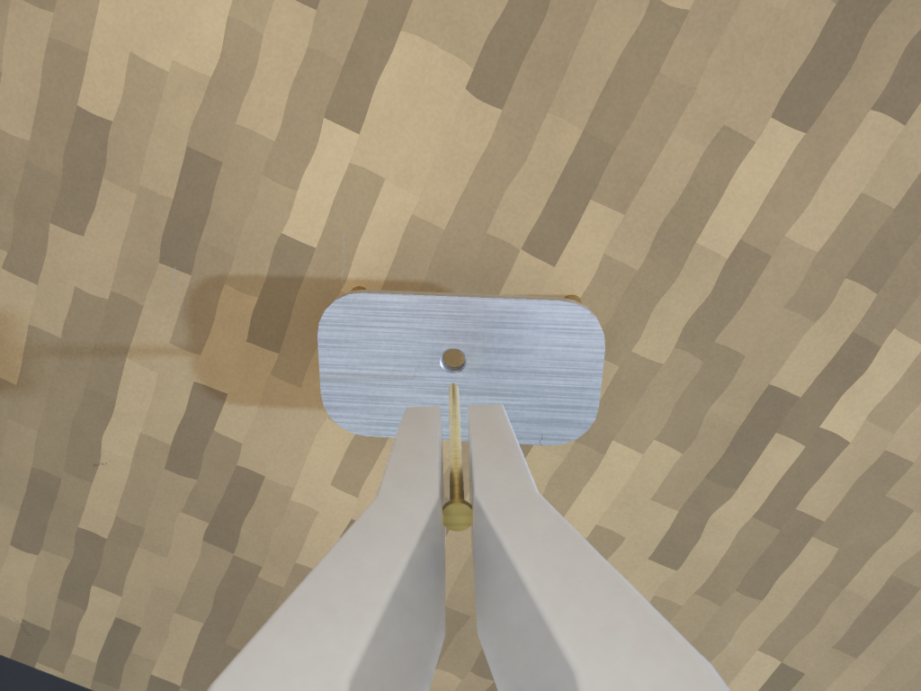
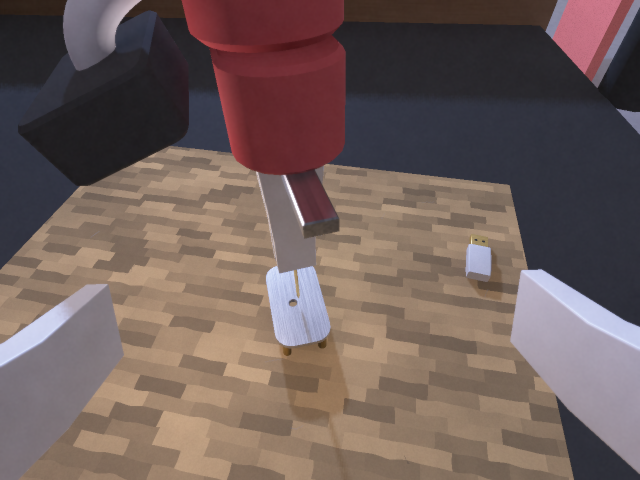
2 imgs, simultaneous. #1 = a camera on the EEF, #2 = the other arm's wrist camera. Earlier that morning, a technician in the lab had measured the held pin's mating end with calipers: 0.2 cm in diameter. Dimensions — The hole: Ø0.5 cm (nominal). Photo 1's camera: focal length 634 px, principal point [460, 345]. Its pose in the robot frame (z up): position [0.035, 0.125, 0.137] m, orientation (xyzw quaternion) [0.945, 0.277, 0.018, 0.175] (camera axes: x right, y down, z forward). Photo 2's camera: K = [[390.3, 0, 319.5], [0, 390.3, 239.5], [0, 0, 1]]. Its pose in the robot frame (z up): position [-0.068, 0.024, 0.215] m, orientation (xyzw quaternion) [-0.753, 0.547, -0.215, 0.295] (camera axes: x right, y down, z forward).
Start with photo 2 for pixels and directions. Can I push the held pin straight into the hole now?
Not yet. Tilt the held pin's back end 4.8° nearer to the camera, pivoting on its tip. Move the held pin 4 mm to the left. Then guide it straight in.
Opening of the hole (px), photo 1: [453, 360]
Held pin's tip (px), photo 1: [453, 383]
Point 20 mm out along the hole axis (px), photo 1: [444, 402]
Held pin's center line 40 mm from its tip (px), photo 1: [456, 489]
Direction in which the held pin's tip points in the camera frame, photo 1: [-0.02, -0.32, 0.95]
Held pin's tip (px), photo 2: [298, 298]
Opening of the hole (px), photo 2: [293, 302]
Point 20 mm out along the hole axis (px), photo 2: [291, 282]
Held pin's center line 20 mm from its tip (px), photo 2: [295, 275]
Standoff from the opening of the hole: 3 mm
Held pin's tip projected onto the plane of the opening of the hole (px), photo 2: [298, 301]
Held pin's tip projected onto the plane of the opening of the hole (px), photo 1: [454, 377]

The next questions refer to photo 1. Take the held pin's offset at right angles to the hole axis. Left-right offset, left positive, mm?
-1 mm
